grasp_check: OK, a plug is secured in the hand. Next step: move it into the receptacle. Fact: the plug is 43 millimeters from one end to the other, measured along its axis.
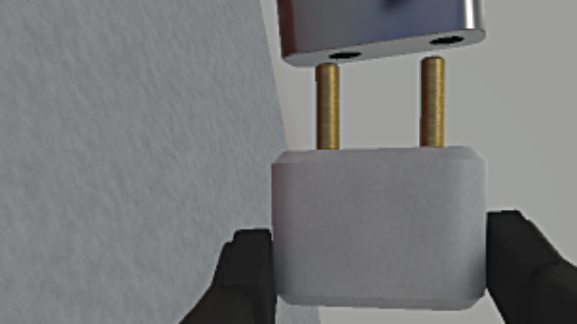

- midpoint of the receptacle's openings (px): [394, 48]
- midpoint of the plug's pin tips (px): [379, 61]
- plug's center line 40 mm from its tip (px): [379, 284]
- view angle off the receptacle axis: 78.3°
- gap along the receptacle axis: 3.0 mm
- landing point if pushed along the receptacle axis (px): [377, 44]
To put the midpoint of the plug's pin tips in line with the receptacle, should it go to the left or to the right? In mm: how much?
right, 3.0 mm
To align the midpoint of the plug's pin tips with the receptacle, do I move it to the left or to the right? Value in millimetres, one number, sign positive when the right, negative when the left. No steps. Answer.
3.0
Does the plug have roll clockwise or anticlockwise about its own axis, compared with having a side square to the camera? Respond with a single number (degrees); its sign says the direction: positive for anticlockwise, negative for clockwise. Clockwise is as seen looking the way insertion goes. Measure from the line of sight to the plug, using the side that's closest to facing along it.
10.5
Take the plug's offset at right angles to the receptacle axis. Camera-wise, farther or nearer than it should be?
Nearer
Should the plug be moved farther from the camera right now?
Yes
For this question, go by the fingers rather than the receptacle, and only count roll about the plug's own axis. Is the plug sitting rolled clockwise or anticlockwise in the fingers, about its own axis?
anticlockwise
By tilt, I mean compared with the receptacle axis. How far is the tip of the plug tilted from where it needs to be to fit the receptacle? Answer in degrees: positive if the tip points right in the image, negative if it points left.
+4.3°
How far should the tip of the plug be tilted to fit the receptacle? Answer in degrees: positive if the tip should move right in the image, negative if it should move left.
-4.3°
